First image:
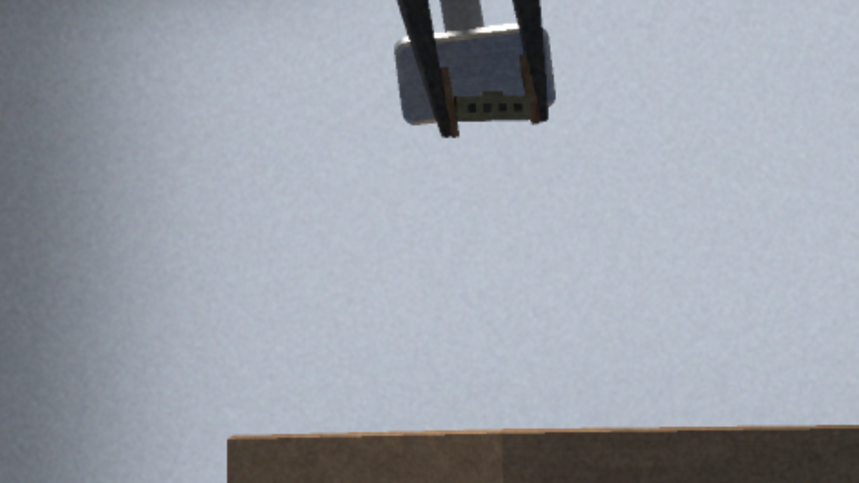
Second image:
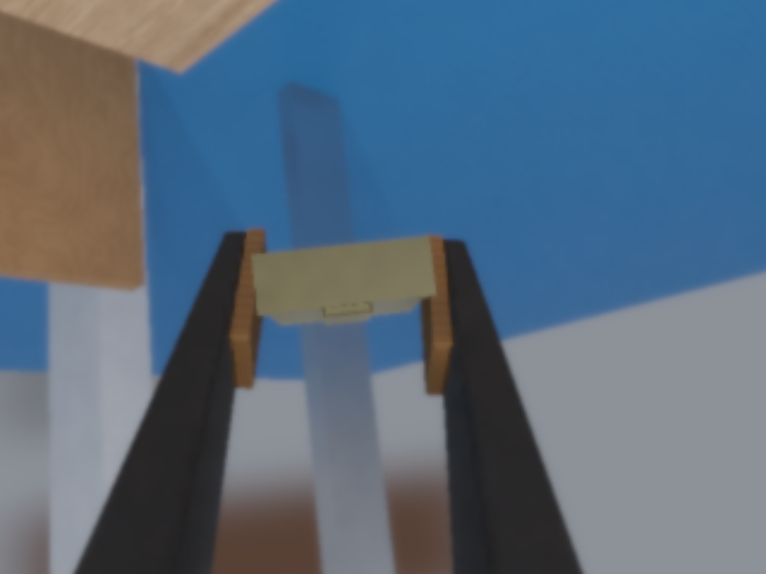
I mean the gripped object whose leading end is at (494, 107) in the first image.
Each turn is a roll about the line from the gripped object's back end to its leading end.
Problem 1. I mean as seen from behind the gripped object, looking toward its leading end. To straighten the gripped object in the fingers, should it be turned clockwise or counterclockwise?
clockwise
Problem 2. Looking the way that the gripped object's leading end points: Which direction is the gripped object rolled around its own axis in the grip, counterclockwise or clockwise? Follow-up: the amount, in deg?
8 degrees counterclockwise
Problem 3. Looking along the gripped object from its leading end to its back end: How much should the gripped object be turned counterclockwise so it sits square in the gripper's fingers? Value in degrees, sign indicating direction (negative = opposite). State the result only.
+8
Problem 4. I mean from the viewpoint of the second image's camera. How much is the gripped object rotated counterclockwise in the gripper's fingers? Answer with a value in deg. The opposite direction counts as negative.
+8
